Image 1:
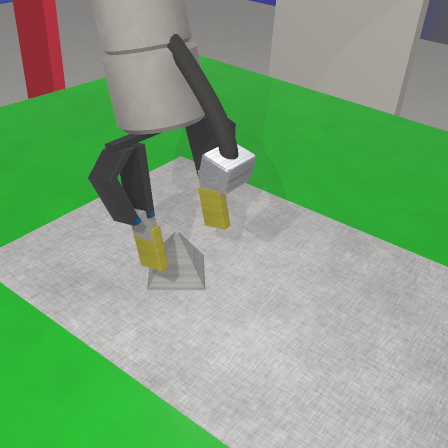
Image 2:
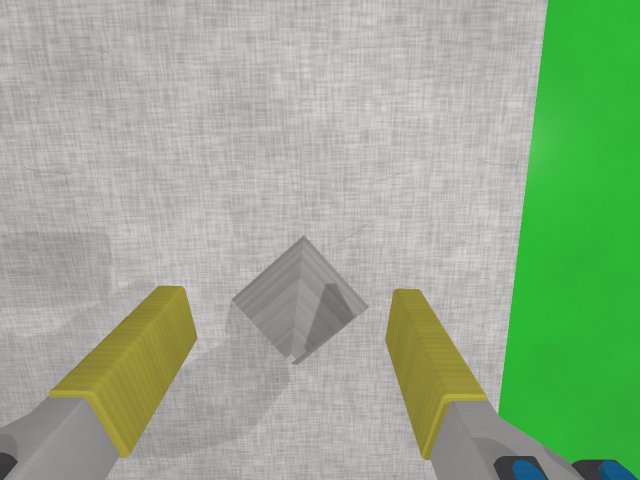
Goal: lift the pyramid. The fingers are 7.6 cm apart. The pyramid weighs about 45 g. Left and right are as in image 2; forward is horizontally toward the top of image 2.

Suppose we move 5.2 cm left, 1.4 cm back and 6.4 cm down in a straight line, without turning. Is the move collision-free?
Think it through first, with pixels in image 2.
Path of the gripper's tip: (290, 314) to (223, 289)
Height above the table: 4.0 cm to -2.4 cm
After 2.4 cm, a finger hits the pyramid at (345, 323).
Answer: No
